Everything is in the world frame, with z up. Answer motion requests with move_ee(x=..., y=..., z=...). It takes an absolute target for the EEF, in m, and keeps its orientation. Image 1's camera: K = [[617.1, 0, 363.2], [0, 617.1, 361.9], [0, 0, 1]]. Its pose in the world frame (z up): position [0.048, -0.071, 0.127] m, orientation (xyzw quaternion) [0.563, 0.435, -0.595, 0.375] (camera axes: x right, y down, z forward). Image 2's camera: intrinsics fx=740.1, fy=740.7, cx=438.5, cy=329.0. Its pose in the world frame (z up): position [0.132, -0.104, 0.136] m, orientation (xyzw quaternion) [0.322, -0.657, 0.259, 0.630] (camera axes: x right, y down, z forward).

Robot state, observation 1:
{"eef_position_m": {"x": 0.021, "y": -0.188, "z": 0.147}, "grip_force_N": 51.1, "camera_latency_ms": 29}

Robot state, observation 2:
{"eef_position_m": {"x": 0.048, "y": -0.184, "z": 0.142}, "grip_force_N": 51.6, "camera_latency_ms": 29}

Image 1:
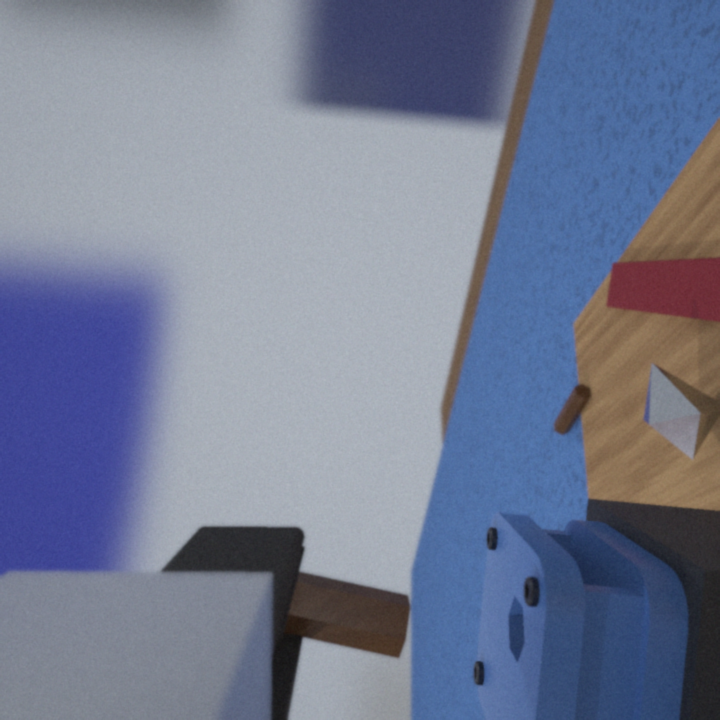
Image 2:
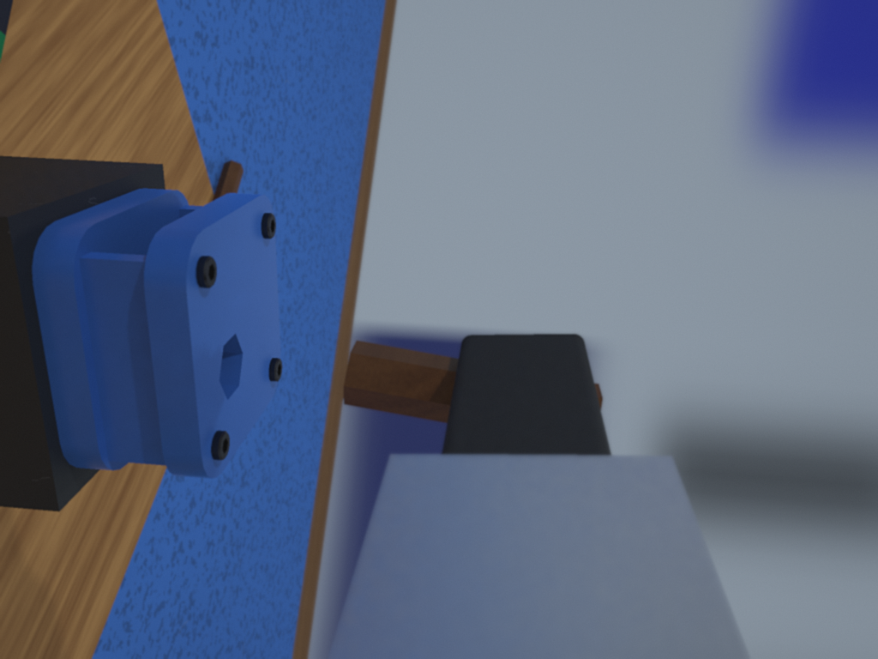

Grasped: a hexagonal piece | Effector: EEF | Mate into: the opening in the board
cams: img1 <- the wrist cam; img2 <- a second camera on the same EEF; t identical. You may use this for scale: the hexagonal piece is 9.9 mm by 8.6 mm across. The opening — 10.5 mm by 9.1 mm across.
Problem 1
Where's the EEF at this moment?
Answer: {"x": 0.048, "y": -0.184, "z": 0.142}
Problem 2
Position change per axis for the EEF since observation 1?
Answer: {"x": 0.027, "y": 0.004, "z": -0.005}
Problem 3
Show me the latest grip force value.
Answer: 51.6 N
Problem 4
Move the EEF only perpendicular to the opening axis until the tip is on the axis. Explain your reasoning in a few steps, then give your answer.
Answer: Now at {"x": 0.048, "y": -0.184, "z": 0.142}
Move by {"x": -0.001, "y": -0.001, "z": 0.000}
x: 0.048 - 0.001 = 0.047
y: -0.184 - 0.001 = -0.185
z: 0.142 + 0.000 = 0.142
Answer: move_ee(x=0.047, y=-0.185, z=0.142)
